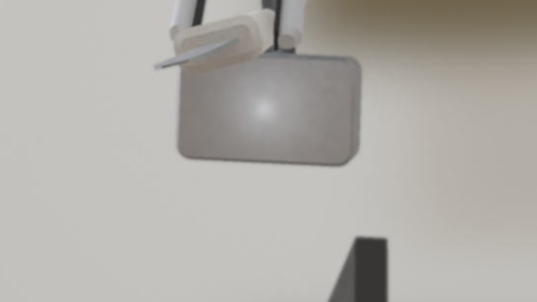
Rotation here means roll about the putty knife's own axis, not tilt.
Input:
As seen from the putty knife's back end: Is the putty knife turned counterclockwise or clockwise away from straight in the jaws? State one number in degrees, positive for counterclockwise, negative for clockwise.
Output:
-15
